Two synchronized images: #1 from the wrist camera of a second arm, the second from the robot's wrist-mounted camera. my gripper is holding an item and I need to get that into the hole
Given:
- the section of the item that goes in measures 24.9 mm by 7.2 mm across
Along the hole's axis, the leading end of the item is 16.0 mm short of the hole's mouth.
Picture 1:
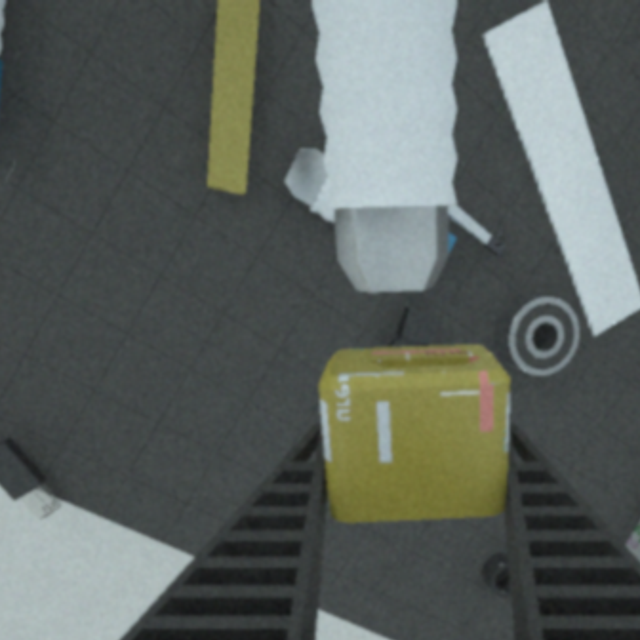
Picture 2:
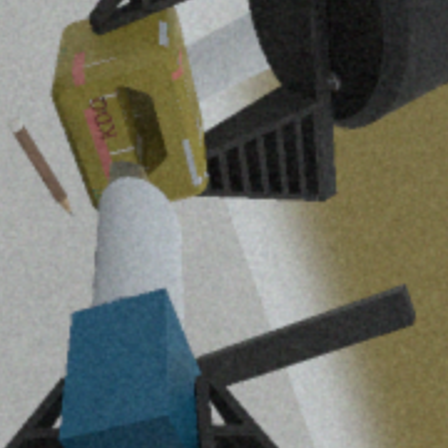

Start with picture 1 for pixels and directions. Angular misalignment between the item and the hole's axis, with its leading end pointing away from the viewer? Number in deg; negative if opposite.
0
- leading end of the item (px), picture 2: (140, 187)
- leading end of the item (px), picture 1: (395, 289)
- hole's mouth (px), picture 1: (426, 362)
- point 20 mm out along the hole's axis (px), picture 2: (143, 172)
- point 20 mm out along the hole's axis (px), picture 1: (424, 271)
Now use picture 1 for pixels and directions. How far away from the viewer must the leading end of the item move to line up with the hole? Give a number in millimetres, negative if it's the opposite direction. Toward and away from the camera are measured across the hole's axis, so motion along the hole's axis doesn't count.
-2.3
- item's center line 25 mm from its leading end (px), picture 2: (140, 247)
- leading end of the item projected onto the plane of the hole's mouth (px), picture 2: (141, 154)
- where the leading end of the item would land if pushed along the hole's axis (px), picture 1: (398, 360)
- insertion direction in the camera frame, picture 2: [-0.01, -0.75, 0.66]
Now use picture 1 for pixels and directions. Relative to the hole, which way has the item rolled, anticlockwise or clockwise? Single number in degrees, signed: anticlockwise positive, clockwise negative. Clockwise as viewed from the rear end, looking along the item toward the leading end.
4
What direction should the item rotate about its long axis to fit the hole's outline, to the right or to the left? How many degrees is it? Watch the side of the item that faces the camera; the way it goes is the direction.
4° left
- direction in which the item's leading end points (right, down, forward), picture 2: [-0.01, -0.75, 0.66]
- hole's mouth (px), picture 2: (144, 130)
